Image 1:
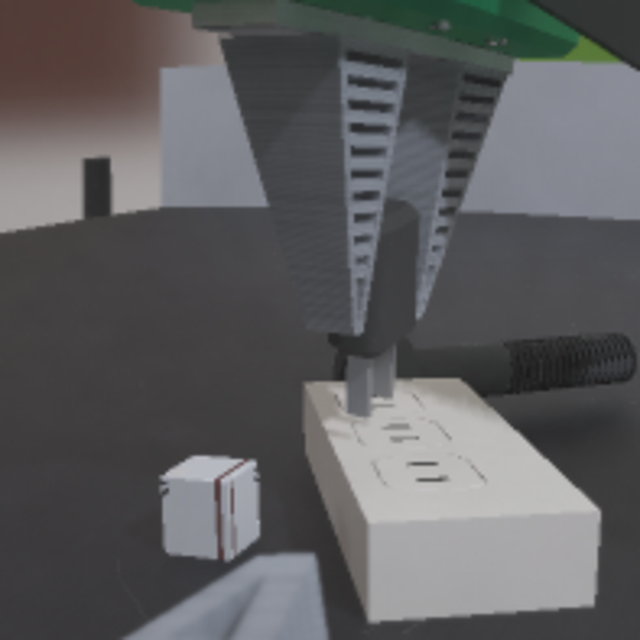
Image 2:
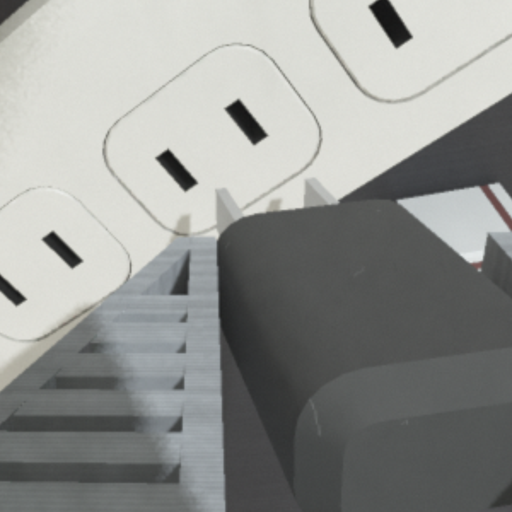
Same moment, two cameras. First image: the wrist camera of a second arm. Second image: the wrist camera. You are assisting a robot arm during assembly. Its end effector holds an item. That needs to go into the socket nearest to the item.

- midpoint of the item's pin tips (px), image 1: (370, 406)
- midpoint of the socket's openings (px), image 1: (400, 432)
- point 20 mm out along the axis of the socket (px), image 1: (401, 357)
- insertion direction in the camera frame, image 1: [-0.02, 0.94, 0.33]
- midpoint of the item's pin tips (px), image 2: (264, 203)
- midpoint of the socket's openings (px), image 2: (211, 147)
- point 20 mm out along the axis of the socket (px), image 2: (216, 216)
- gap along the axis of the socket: 8.1 mm
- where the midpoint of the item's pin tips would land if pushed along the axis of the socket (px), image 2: (259, 176)
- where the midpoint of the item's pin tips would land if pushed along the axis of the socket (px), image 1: (370, 436)

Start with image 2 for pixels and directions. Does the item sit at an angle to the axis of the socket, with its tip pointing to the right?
no

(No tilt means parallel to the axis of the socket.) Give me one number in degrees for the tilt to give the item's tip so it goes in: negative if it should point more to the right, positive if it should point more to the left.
-11°

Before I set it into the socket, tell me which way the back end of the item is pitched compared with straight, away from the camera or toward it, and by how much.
Toward the camera by 5°

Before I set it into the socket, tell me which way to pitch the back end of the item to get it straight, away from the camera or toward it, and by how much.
Away from the camera by 5°

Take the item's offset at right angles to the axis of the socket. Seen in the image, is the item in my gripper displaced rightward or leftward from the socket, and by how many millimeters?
Rightward, 6.5 mm

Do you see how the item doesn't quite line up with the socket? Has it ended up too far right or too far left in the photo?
It's ended up too far right.

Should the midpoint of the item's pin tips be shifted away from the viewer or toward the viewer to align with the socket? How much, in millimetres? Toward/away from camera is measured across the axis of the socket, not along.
toward, 6.0 mm

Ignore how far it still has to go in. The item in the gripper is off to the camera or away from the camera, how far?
Away from the camera, 6.0 mm.

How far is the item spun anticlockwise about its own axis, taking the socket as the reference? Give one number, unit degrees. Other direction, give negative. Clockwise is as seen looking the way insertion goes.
-36

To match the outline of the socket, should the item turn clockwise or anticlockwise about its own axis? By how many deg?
anticlockwise, 36 degrees
